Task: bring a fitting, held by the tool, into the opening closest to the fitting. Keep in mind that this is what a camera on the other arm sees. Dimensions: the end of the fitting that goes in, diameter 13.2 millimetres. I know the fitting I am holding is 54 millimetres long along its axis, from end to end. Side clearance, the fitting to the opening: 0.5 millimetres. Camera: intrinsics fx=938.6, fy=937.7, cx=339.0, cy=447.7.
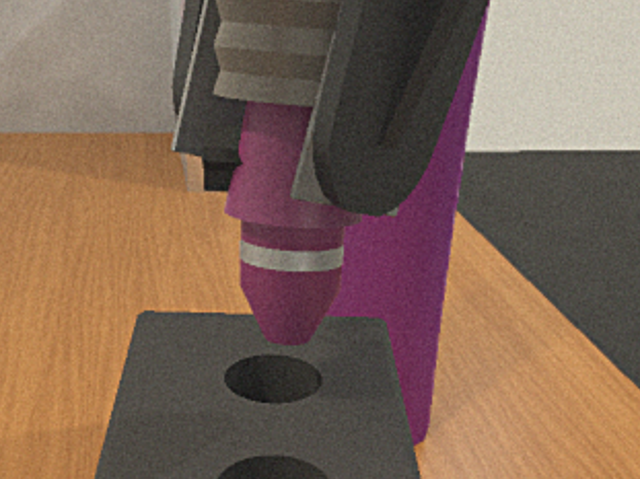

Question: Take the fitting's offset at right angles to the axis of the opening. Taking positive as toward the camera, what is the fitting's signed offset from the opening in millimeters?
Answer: +5.4 mm

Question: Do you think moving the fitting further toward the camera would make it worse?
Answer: Yes

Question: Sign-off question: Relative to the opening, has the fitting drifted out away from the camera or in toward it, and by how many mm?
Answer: In toward the camera, 5.4 mm

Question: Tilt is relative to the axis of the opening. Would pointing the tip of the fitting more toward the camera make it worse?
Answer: Yes

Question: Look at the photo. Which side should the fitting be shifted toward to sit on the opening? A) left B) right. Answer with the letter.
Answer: A

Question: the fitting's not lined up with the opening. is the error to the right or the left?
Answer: to the right
